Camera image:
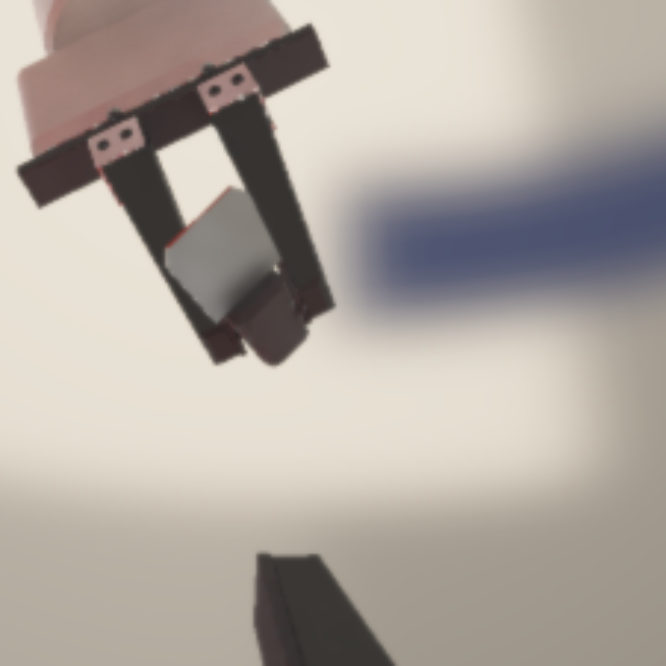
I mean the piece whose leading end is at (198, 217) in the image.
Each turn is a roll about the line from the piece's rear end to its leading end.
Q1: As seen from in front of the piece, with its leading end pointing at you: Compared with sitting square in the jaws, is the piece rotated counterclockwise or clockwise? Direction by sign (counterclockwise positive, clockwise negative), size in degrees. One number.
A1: 19
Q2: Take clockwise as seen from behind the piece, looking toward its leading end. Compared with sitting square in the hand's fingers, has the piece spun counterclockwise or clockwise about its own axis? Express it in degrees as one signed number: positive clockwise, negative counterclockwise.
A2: 19
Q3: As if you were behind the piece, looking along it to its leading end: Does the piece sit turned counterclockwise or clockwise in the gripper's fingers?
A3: clockwise
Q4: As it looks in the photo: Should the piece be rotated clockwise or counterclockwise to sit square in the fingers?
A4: clockwise
